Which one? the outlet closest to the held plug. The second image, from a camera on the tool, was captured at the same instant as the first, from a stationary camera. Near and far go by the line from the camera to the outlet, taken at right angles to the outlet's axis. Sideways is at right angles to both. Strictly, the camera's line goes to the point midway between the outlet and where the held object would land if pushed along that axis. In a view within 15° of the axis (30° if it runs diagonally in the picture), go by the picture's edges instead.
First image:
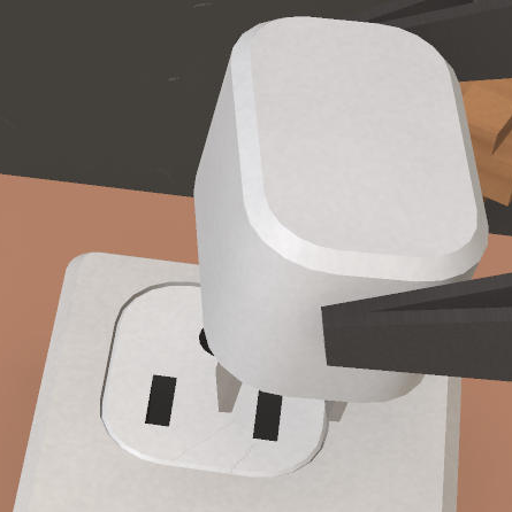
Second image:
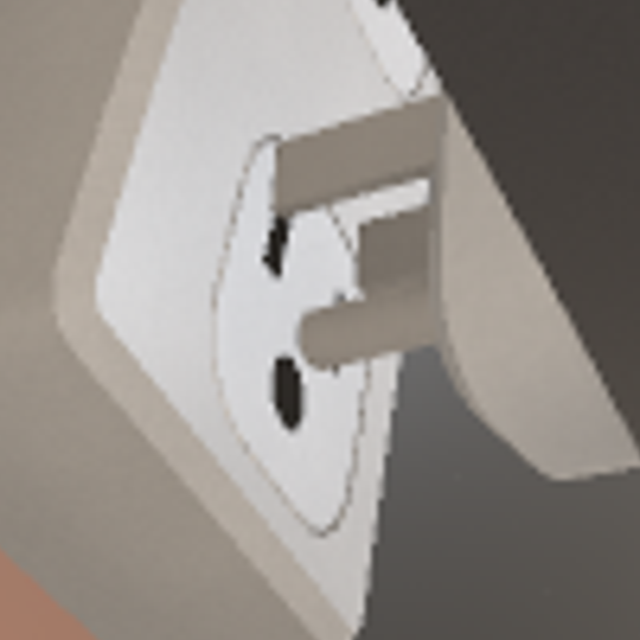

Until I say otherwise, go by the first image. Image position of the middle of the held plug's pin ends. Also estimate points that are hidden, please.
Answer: (272, 363)
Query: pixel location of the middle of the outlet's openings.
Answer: (219, 375)
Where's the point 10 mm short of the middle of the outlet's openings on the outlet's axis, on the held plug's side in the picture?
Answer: (226, 319)
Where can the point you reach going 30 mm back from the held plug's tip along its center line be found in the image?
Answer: (340, 184)
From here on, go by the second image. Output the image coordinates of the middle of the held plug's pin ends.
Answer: (314, 277)
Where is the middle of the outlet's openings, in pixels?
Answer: (299, 334)
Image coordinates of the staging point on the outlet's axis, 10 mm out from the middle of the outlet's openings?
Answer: (420, 314)
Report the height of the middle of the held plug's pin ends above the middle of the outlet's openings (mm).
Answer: 3.7 mm
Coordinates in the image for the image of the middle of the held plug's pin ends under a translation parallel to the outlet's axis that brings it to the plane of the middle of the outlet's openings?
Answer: (269, 285)
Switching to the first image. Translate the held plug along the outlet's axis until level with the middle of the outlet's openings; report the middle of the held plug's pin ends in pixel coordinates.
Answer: (269, 383)
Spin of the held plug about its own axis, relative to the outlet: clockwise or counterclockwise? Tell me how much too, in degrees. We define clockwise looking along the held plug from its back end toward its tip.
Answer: Counterclockwise, 9.8 degrees
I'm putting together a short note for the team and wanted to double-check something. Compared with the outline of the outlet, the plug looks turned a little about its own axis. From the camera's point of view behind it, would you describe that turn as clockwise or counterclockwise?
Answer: Counterclockwise
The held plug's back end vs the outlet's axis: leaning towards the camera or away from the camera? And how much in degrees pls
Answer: 0.0 degrees
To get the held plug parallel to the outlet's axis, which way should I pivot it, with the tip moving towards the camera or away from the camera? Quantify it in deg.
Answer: 0.0 degrees
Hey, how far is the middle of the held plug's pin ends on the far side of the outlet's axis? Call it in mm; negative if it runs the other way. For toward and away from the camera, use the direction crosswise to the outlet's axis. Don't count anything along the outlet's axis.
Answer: -0.1
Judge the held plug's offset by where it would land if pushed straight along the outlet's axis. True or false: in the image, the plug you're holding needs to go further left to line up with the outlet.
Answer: True
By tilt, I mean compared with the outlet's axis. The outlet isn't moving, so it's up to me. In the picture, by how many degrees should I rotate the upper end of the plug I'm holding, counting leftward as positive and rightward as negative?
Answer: 7.2°
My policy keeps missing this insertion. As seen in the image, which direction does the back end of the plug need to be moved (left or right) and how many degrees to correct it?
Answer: Left, 7.2 degrees
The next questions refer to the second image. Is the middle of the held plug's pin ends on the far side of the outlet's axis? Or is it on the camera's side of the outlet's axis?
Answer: Camera's side
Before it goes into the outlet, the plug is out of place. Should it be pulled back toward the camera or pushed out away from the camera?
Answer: Pushed out
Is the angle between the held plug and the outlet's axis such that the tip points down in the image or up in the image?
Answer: Down
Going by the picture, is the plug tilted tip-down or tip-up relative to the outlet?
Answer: tip-down
